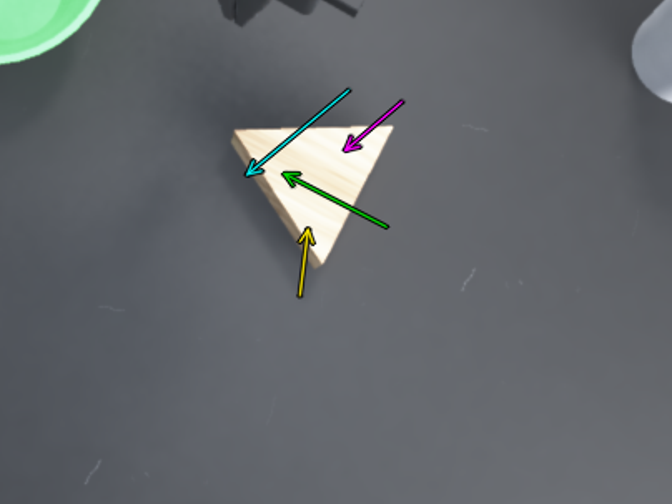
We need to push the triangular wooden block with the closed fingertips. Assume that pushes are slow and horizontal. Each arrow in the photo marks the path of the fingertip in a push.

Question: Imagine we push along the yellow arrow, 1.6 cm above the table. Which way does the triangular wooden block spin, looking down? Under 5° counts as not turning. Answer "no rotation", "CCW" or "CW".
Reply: CCW
